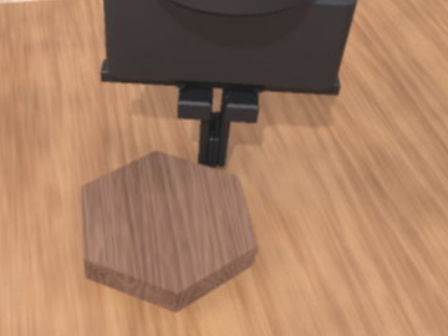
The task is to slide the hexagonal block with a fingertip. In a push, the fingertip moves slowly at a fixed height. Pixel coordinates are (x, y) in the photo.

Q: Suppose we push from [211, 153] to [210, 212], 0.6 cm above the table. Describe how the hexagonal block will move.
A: It slides, and turns clockwise by about 20° (seen from above).
